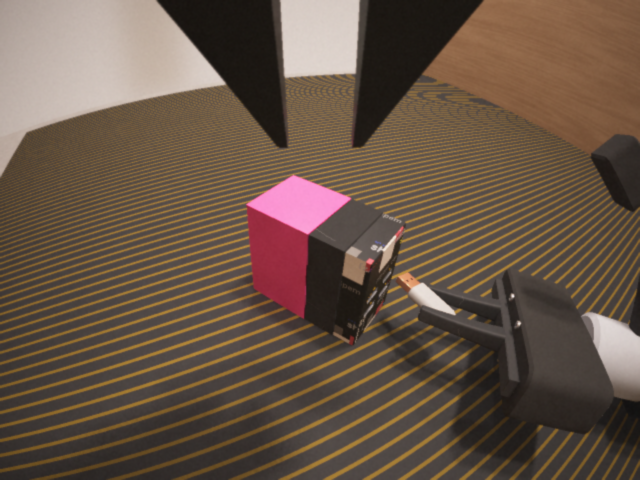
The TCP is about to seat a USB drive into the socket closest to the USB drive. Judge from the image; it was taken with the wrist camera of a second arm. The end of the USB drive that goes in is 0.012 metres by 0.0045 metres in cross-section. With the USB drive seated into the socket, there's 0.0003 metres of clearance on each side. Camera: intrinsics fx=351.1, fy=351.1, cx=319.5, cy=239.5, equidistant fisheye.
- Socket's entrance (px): (387, 275)
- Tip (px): (401, 276)
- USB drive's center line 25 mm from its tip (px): (430, 302)
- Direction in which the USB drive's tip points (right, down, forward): [-0.62, -0.60, 0.50]
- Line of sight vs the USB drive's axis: 74°
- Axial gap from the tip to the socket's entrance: 9 mm
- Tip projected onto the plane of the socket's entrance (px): (389, 270)
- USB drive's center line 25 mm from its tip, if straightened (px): (436, 293)
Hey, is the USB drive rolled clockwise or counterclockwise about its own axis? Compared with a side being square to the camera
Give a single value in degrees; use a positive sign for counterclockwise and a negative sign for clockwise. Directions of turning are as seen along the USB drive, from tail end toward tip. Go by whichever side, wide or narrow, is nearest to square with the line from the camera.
30
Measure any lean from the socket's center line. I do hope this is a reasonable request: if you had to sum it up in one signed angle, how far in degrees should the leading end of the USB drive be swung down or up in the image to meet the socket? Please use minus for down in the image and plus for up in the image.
-16°
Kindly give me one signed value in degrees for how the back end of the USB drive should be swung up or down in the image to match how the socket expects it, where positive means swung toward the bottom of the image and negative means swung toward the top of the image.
-16°
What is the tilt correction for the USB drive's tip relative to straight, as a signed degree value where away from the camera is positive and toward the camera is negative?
-8°
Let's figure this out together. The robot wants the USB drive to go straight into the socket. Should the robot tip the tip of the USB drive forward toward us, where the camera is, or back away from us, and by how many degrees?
Forward toward us, 8 degrees.
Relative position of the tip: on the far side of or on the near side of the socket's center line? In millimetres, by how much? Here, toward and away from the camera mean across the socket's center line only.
Unclear from this view: probably between 14 mm to the near side and 0 mm. A closer look or another angle would help.
